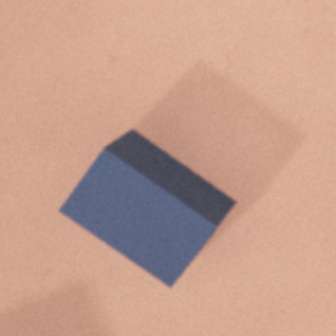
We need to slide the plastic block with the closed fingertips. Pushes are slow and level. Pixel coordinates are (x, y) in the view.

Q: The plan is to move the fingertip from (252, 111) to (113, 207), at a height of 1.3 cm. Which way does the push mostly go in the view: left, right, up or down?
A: left

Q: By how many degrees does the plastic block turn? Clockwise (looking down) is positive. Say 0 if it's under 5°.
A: -36
